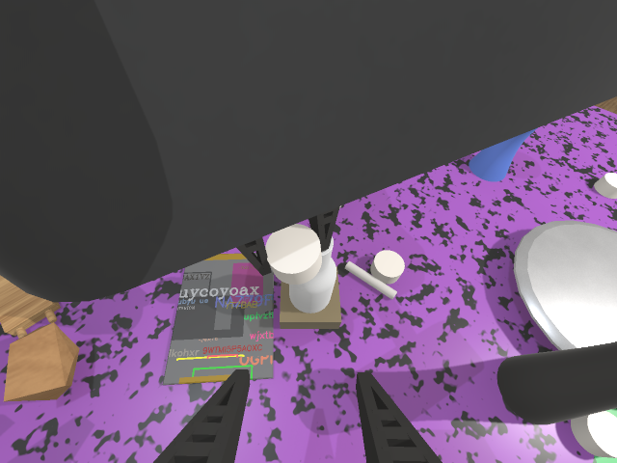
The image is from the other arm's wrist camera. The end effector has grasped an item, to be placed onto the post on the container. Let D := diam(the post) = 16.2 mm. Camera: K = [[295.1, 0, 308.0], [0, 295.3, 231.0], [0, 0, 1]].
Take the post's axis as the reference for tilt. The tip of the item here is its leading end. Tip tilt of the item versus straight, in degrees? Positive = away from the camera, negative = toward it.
+4°

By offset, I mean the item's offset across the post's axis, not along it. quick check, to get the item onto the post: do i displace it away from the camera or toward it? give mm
away from the camera, 15 mm

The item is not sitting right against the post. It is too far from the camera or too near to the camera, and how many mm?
Too near to the camera, by 15 mm.
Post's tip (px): (316, 241)
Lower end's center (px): (296, 260)
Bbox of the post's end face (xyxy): [299, 227, 333, 256]
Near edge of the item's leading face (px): (294, 284)
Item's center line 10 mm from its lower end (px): (293, 249)
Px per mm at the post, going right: 2.1
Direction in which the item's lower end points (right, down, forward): [0.08, 0.50, 0.86]
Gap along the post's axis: 7 mm
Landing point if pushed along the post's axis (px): (296, 268)
